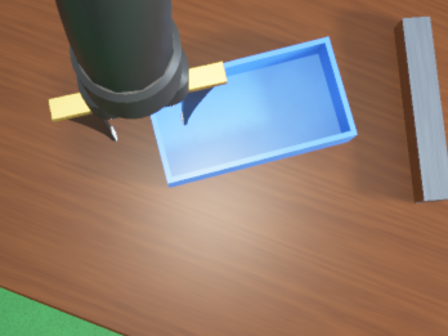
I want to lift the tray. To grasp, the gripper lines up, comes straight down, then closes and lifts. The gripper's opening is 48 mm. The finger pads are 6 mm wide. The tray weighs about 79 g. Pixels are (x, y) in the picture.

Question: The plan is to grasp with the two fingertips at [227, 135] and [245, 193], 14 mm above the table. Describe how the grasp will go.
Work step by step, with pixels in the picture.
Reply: Way in: clear.
The fingers overlap it by 18 mm from their tips.
Width at the pads: 3 mm
Once gripped, the pads press on it head-on.
Weight: about 79 g
Center of mass: [247, 114], 42 mm horizontally from the middle of where it's gripped
The pads can hold that.
Answer: It's held firmly, and lifts cleanly.
